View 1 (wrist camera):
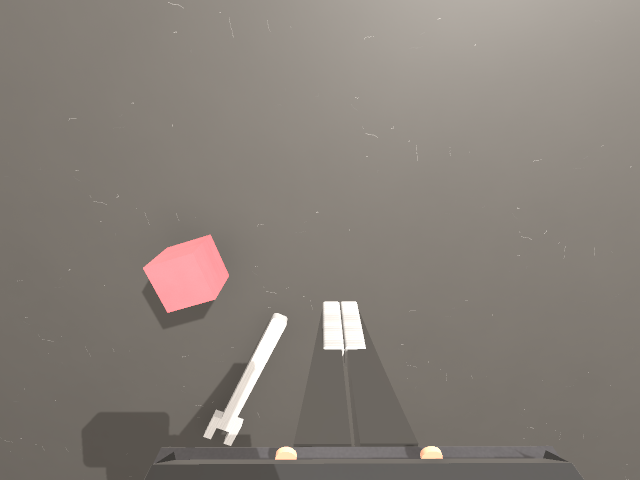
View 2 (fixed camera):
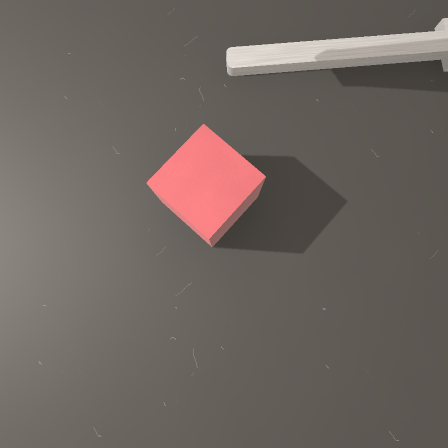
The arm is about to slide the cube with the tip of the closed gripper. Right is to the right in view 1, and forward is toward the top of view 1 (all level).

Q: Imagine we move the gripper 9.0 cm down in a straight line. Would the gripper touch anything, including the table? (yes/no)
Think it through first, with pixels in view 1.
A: Path of the gripper's tip: [339, 310] to [332, 242]
Height above the table: 13.3 cm to 4.2 cm
Nothing is in the way.
Answer: no
